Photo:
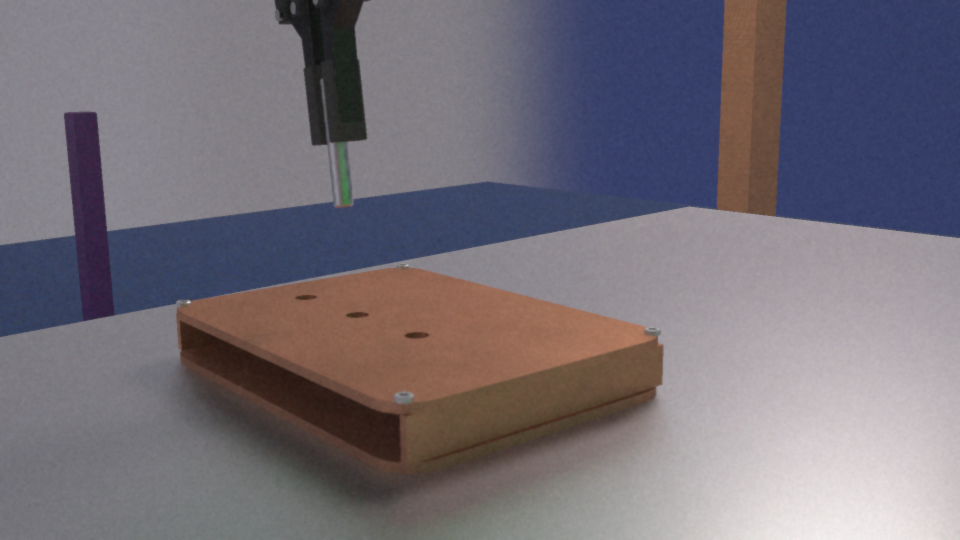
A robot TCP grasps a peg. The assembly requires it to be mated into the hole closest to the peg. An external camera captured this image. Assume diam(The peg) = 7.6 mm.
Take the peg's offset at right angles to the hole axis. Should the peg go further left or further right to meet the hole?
right

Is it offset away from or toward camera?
Away

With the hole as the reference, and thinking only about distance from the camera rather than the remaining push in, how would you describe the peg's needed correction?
Closer to the camera

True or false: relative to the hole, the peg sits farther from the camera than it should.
True

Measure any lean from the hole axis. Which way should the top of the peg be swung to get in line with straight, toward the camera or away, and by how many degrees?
Toward the camera, 7°

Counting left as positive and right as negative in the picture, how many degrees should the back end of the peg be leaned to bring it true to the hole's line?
-4°
